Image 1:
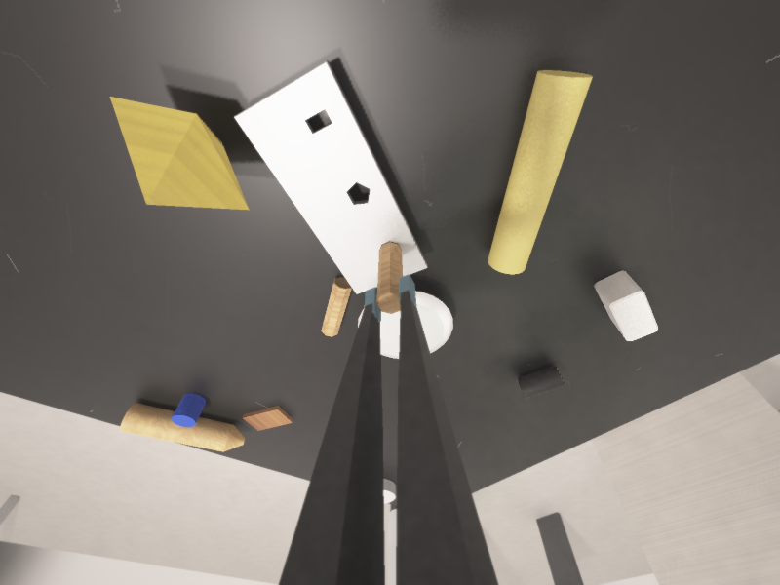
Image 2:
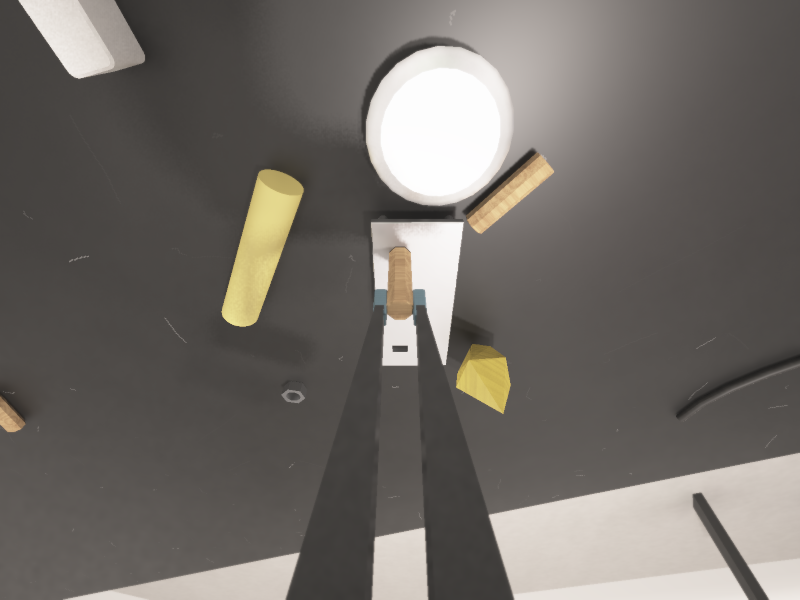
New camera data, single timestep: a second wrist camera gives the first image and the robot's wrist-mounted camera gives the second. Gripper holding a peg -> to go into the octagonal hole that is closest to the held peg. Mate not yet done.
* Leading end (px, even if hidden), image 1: (390, 251)
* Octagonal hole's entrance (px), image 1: (390, 251)
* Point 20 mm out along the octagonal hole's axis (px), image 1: (390, 272)
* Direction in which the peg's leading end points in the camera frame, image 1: [0.00, -0.63, 0.78]
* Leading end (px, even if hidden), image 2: (399, 256)
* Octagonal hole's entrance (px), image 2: (400, 256)
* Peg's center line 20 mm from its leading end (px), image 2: (399, 278)
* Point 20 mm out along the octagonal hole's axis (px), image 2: (400, 278)
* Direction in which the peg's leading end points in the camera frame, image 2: [0.00, -0.63, 0.78]
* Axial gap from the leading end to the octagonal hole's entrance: 0 mm
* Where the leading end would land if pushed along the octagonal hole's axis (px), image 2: (399, 256)
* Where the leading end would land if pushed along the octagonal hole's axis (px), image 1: (390, 251)
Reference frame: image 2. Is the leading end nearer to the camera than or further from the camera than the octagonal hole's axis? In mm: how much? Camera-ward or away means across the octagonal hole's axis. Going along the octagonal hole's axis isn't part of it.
0 mm
